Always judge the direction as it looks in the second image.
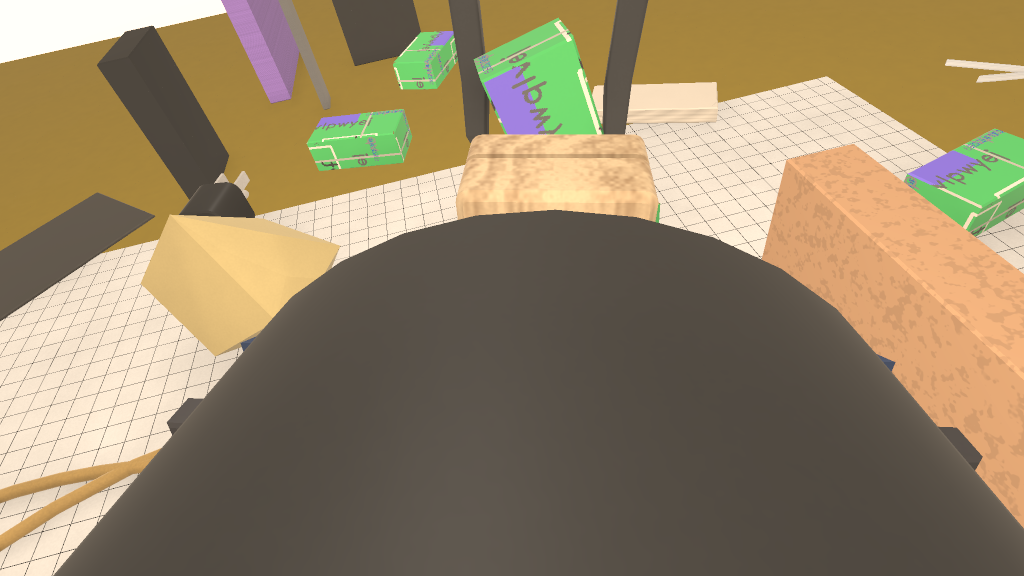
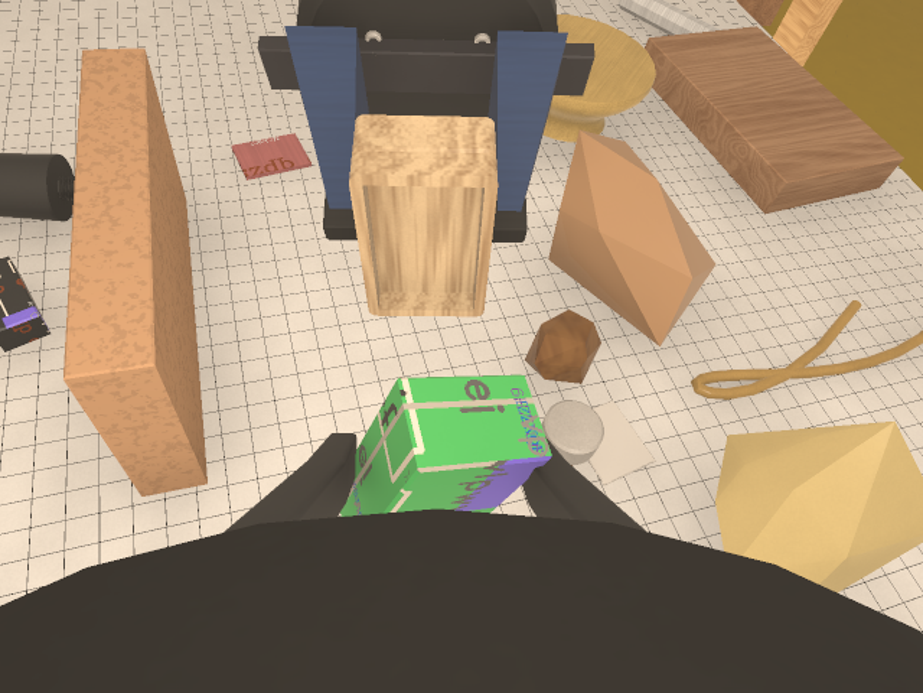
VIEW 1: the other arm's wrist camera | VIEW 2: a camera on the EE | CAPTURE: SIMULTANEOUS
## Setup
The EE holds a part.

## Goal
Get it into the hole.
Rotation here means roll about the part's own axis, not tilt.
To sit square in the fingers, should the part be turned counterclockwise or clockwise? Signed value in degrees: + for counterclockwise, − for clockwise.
20.3
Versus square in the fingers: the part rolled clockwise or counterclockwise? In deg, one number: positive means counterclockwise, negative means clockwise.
-20.3
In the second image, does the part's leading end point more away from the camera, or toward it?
away
